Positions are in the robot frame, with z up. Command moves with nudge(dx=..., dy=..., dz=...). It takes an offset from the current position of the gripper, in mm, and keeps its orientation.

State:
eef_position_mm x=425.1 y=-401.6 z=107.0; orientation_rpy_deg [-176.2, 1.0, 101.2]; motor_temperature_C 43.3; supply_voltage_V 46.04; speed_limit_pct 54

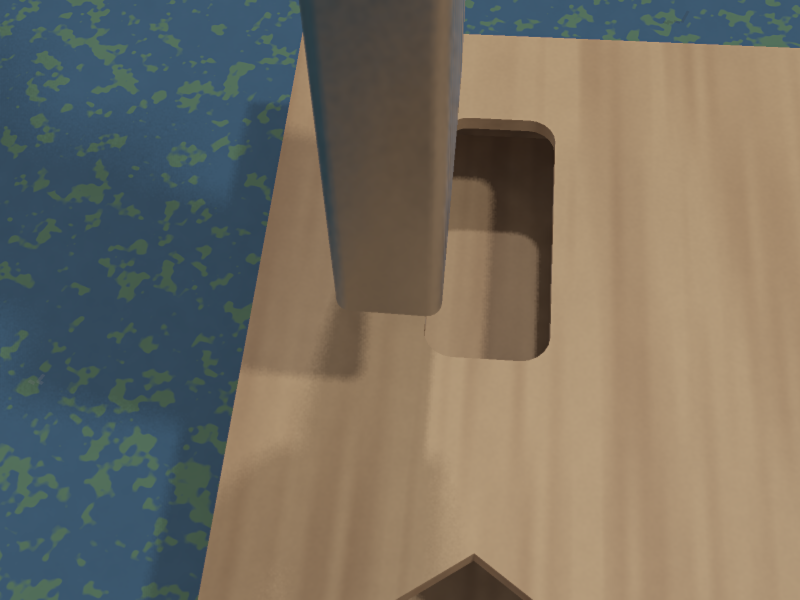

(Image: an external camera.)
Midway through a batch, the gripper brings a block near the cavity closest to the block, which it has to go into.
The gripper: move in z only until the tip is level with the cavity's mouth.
nudge(dx=0.0, dy=0.0, dz=-26.3)
